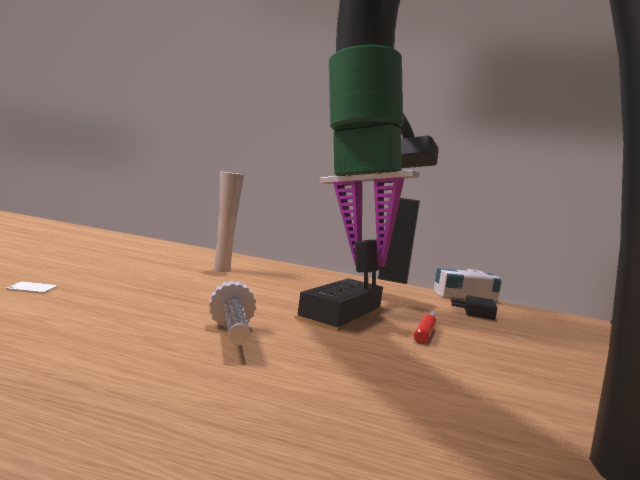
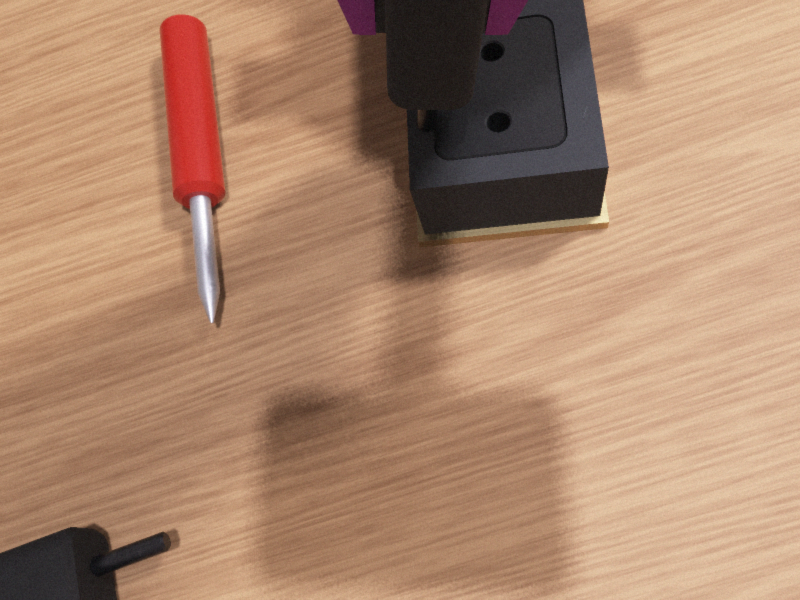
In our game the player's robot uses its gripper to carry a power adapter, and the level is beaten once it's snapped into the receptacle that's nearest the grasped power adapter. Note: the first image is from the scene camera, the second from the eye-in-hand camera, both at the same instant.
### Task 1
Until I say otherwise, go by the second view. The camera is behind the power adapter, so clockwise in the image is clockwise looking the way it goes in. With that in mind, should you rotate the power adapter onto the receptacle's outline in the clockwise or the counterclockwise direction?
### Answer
Rotate it in the counterclockwise direction.
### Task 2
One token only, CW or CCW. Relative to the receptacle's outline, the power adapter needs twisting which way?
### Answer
CCW
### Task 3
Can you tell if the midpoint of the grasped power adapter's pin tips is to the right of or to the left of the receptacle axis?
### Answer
left
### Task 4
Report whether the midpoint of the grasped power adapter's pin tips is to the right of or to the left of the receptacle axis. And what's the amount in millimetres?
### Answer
15.3 mm left
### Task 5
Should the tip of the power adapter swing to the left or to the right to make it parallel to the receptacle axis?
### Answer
right
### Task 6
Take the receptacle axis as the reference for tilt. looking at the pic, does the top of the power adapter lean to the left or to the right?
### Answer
right
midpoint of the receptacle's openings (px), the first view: [356, 285]
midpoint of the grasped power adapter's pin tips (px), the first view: [370, 287]
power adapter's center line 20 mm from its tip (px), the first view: [369, 268]
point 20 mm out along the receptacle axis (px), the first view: [359, 266]
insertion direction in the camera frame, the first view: [-0.13, 0.98, 0.12]
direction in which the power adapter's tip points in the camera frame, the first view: [0.03, 1.00, 0.03]
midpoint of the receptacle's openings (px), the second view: [494, 85]
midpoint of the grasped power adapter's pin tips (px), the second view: [426, 89]
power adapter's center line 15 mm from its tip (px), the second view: [428, 43]
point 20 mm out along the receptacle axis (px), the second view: [489, 22]
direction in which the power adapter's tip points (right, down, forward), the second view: [0.00, 0.35, 0.94]
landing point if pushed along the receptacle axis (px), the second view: [427, 93]
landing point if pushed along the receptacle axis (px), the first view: [370, 288]
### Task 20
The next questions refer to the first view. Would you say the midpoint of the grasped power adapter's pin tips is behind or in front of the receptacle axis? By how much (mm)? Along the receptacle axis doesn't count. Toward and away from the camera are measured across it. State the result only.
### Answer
6.1 mm in front
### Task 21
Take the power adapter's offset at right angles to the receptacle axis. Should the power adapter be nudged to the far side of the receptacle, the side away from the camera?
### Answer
Yes
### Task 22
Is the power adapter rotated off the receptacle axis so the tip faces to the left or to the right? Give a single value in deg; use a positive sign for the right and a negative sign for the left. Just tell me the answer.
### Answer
9.4
